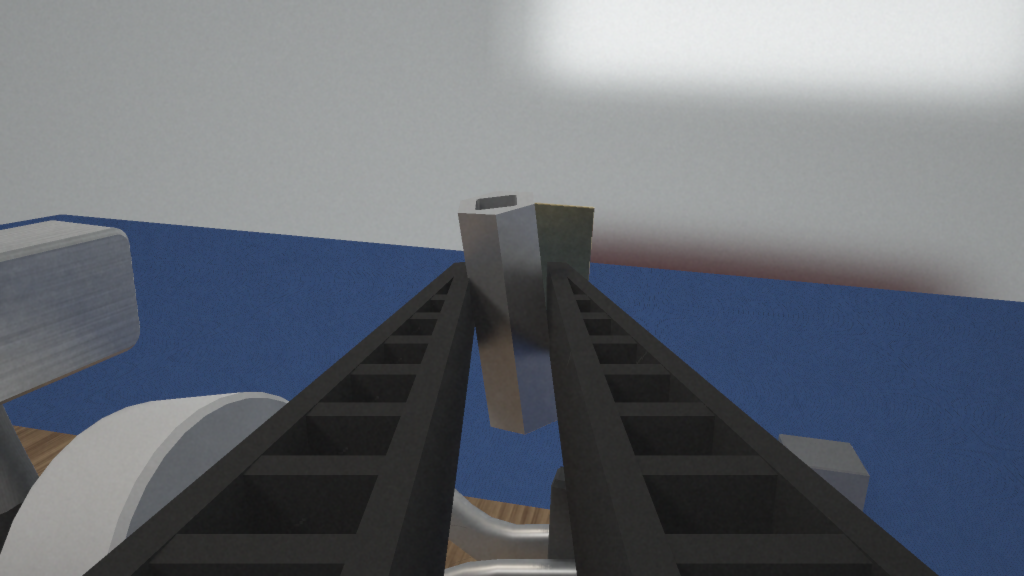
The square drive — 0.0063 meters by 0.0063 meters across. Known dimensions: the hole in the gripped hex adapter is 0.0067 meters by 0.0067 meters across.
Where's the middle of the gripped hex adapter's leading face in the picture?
[523, 413]
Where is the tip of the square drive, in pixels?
[571, 475]
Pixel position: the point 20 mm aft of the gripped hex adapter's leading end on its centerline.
[511, 316]
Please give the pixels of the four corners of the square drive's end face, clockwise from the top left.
[560, 465], [587, 470], [582, 485], [554, 480]
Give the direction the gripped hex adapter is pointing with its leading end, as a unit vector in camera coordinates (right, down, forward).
[0.12, 0.92, 0.38]
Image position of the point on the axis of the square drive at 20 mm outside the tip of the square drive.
[577, 377]
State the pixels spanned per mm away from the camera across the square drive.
3.1
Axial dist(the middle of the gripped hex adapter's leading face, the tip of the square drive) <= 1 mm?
No
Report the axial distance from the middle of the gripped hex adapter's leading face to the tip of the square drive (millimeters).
11.1 mm
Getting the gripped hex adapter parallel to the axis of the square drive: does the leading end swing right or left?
Left
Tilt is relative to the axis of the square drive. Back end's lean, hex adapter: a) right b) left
b
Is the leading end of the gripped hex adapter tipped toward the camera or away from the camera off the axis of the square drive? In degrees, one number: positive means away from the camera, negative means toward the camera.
5
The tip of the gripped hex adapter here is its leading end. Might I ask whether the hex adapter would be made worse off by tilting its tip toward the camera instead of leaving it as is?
No
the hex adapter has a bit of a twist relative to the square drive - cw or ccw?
ccw
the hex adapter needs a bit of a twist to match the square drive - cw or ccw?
cw
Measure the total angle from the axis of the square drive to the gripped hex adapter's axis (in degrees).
9 deg
